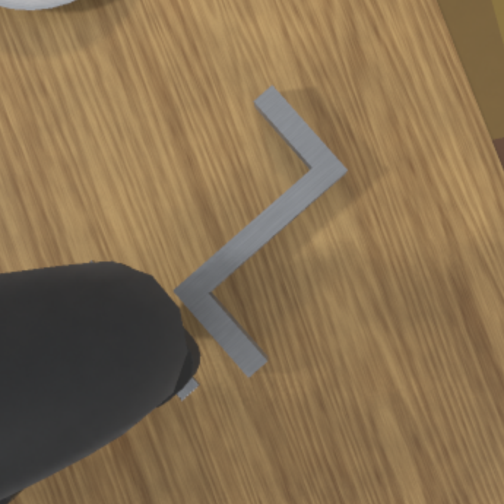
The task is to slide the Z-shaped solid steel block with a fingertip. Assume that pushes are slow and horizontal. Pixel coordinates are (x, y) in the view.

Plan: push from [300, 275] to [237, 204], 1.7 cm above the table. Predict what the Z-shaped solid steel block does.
It slides along with almost no turn.
